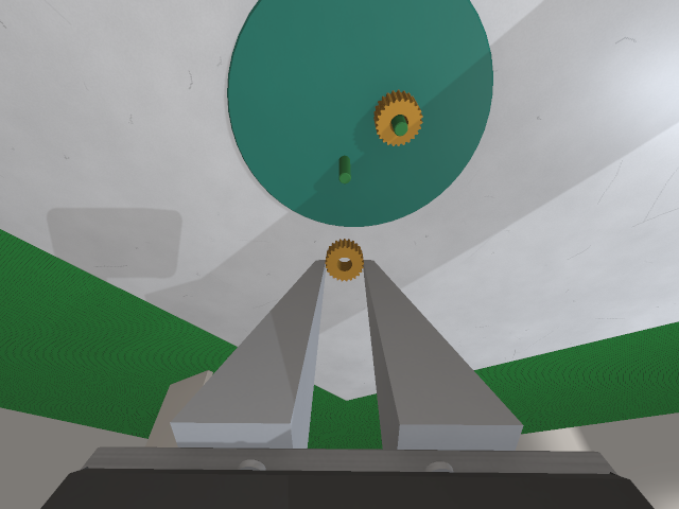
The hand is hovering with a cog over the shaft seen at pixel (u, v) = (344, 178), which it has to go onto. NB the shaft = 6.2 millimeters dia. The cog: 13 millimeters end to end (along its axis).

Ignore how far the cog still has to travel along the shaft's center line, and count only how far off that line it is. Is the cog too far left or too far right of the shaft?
left

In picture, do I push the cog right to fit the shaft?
Yes

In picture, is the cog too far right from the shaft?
No

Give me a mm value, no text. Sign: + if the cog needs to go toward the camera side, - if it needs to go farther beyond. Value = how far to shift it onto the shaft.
44.1

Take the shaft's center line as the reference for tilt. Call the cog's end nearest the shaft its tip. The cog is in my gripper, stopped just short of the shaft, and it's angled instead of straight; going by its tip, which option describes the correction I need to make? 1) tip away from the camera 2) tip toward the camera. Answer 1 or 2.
2

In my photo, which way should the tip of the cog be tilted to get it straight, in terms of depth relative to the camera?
Toward the camera
